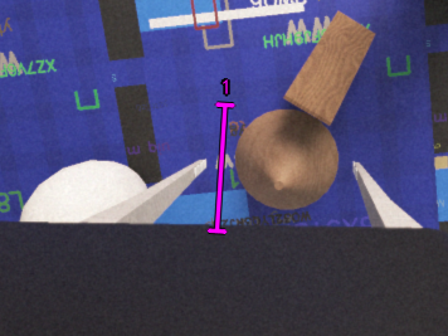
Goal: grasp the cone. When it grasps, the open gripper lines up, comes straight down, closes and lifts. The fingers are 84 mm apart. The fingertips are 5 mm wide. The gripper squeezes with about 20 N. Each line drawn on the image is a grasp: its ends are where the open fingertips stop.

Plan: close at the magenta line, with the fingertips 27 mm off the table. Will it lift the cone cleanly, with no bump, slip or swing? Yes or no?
No
